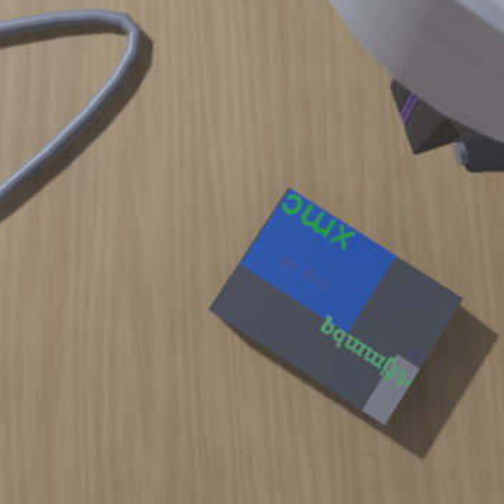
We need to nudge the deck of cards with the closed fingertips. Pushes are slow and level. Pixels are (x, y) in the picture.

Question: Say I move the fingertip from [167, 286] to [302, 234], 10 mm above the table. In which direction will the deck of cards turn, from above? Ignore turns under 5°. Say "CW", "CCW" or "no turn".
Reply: CW
